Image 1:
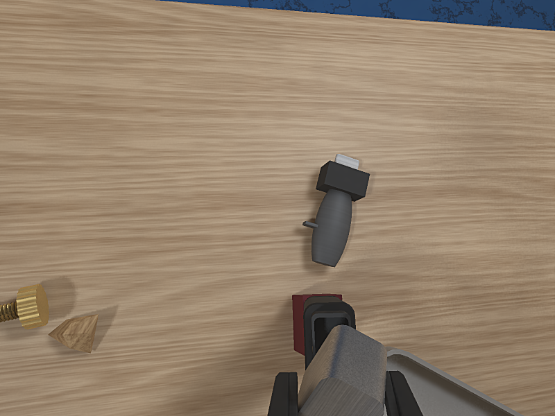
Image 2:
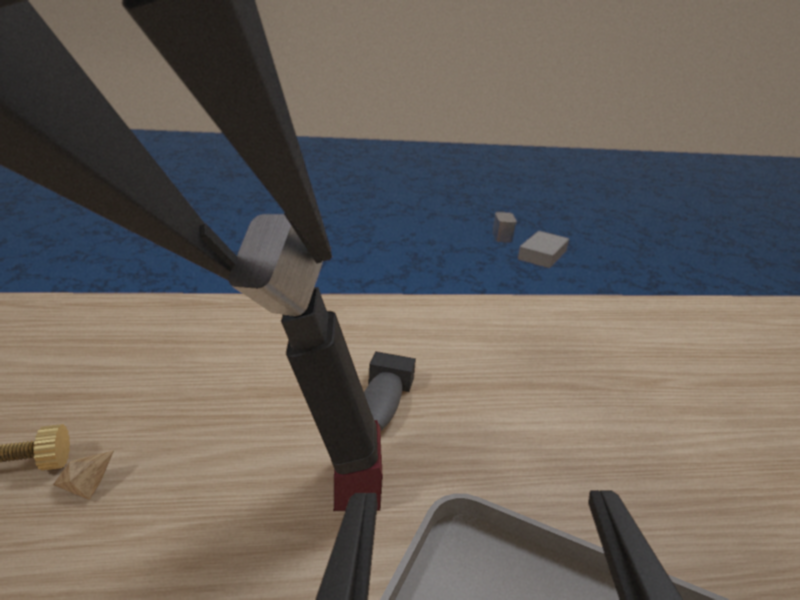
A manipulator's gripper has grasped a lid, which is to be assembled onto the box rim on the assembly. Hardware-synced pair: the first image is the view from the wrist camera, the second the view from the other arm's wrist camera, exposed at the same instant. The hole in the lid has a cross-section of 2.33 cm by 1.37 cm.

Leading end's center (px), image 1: (343, 364)
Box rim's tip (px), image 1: (332, 348)
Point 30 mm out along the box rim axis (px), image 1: (339, 366)
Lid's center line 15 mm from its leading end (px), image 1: (337, 402)
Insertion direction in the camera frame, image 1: [0.08, 0.16, 0.98]
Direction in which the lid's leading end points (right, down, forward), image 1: [0.27, -0.37, 0.89]
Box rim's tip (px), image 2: (300, 303)
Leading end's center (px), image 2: (296, 280)
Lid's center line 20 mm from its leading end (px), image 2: (263, 252)
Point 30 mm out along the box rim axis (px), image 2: (271, 230)
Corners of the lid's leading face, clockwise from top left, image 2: (289, 246), (327, 247), (304, 317), (264, 312)
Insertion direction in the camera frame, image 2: [0.24, 0.85, 0.47]
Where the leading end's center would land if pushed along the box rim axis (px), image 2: (306, 306)
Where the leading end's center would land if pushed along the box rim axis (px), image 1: (341, 358)
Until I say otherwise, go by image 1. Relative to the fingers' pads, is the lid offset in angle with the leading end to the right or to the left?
Right
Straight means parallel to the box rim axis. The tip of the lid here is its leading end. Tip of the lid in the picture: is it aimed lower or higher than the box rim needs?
higher
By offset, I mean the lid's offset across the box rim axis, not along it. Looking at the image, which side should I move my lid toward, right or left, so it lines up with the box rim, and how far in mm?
Left, 3 mm
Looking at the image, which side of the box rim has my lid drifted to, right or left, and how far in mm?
Right, 3 mm
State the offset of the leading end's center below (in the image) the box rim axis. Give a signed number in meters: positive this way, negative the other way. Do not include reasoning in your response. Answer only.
0.003
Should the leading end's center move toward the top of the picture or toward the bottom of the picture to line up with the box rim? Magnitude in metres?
Up, 0.003 m
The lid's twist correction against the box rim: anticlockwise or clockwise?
The twist correction is anticlockwise.
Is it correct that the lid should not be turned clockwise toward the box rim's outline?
Yes
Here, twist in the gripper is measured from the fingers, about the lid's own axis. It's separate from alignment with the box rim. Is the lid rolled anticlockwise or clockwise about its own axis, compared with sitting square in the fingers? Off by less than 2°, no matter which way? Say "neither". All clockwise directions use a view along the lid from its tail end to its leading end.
Clockwise
